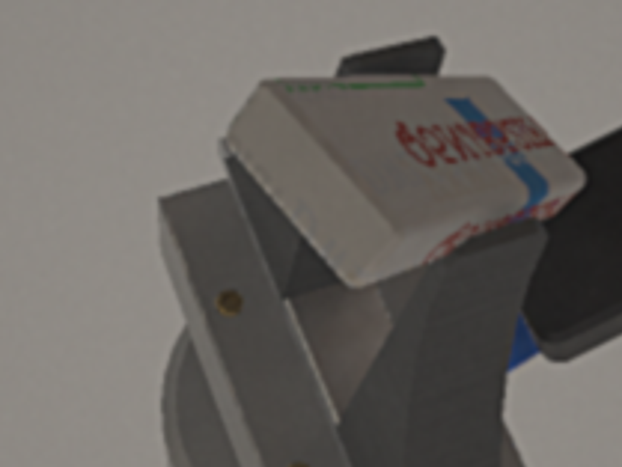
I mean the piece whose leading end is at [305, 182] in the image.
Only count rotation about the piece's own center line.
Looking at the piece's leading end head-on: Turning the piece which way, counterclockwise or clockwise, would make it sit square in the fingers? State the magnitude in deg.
clockwise, 10°
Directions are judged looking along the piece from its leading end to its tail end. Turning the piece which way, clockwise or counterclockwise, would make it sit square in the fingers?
clockwise
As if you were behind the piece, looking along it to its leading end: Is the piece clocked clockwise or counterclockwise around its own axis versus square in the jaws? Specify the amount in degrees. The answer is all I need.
clockwise, 10°
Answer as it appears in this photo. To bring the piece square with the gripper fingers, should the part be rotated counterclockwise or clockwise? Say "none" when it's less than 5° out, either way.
clockwise
